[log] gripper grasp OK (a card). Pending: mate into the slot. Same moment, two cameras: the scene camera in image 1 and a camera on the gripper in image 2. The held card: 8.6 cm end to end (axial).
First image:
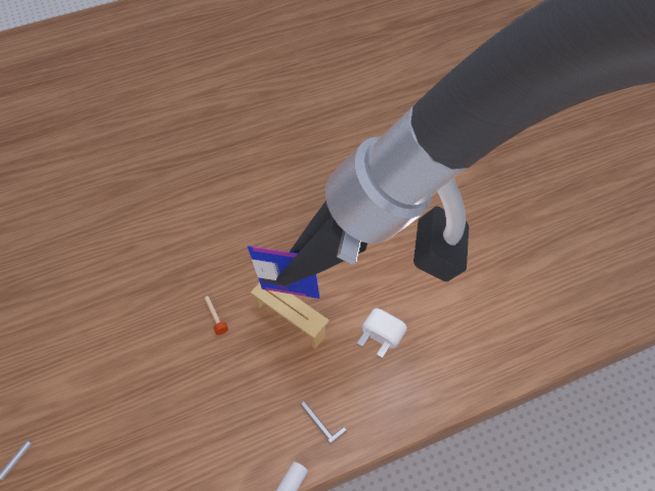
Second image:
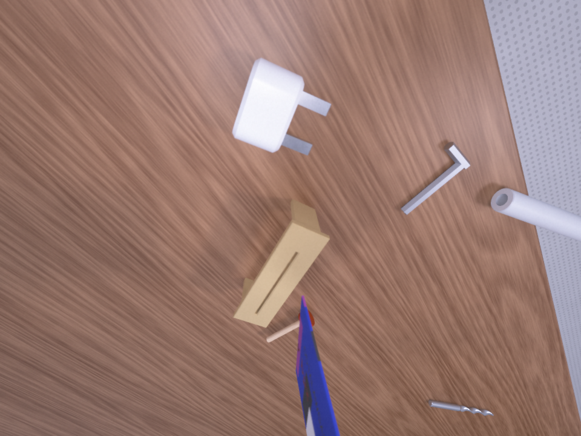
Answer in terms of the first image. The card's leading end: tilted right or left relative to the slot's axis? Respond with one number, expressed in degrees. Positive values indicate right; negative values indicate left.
3.4
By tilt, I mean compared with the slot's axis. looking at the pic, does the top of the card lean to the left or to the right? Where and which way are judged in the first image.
left
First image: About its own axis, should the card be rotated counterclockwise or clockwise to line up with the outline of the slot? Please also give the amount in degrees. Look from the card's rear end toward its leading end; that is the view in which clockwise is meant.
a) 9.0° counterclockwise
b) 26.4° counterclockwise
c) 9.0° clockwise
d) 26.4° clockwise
d
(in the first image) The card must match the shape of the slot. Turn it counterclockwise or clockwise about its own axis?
Clockwise
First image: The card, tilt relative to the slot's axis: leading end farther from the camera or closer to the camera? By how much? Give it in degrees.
Farther, 5.2°
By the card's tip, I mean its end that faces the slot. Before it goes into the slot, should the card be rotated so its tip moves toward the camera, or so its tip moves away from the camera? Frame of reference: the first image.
It should be rotated so its tip moves toward the camera.
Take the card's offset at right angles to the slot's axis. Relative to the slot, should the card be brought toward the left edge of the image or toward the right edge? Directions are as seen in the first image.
It should be brought toward the left edge.
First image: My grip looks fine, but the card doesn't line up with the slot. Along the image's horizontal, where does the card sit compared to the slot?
To the right of it.
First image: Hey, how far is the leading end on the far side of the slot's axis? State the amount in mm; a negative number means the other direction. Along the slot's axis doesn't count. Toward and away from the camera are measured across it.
-13.1
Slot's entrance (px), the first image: x=286, y=303
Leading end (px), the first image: x=290, y=293
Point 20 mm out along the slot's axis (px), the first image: x=285, y=293
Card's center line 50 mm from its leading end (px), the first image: x=284, y=270
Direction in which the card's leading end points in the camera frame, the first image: [0.05, 0.46, 0.89]
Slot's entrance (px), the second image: x=275, y=285
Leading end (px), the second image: x=299, y=336
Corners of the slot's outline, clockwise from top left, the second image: x=295, y=253, x=297, y=254, x=257, y=313, x=255, y=313
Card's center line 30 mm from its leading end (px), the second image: x=313, y=406
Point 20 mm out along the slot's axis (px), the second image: x=275, y=312
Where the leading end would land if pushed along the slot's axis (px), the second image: x=293, y=273
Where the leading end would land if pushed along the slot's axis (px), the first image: x=293, y=315
